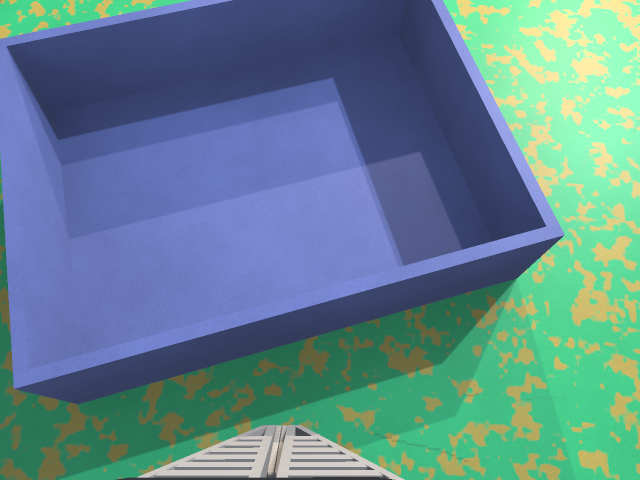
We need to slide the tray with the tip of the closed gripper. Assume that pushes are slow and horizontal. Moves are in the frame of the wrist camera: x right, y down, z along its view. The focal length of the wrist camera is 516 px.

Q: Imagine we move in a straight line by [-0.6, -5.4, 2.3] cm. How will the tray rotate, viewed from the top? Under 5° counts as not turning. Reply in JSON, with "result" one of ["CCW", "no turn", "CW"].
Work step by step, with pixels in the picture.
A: The push goes from [281, 433] to [270, 250].
In the picture, it goes mostly up.
The center of mass is at [263, 171].
The push's line passes through the center of mass.
Pushing up, through the center of mass, slides it with almost no turn.
Answer: {"result": "no turn"}
